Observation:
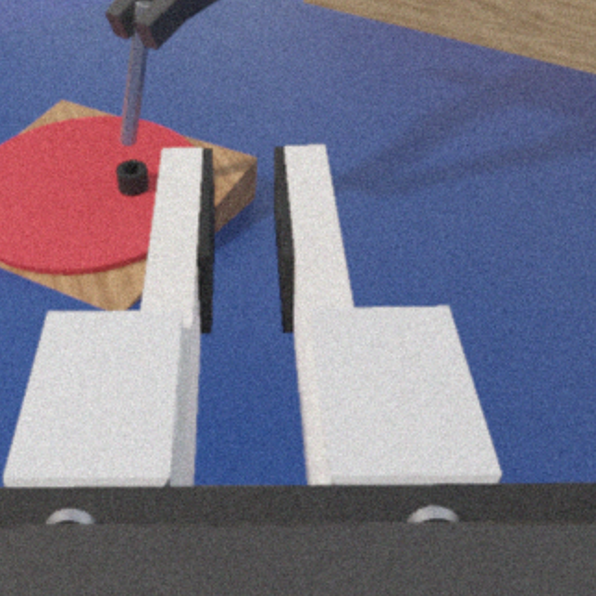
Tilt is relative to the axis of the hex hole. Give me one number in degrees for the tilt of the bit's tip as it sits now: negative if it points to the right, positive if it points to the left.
+12°
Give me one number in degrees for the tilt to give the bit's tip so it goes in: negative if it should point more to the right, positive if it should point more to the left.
-12°
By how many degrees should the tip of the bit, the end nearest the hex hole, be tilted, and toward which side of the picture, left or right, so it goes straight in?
12° to the right
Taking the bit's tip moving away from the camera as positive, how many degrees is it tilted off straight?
-6°
